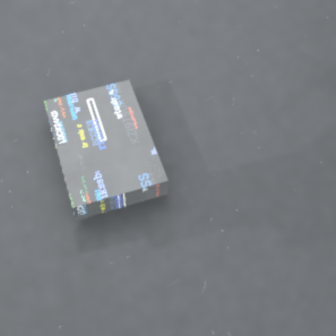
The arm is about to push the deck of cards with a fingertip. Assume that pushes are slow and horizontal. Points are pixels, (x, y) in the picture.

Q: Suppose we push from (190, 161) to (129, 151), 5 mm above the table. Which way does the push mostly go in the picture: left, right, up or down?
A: left

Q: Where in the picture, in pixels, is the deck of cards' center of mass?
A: (104, 146)

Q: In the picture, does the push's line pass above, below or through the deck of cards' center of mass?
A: Through it

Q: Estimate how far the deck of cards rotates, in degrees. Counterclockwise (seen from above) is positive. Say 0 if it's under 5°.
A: 0
